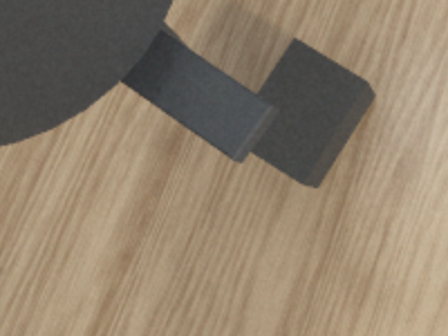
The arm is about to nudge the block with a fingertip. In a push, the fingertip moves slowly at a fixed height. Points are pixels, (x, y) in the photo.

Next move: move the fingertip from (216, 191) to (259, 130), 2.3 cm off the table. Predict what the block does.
It slides, and turns clockwise by about 10° (seen from above).

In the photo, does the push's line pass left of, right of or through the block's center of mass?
Left of it

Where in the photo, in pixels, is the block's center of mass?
(306, 115)

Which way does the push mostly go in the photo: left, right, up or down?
up
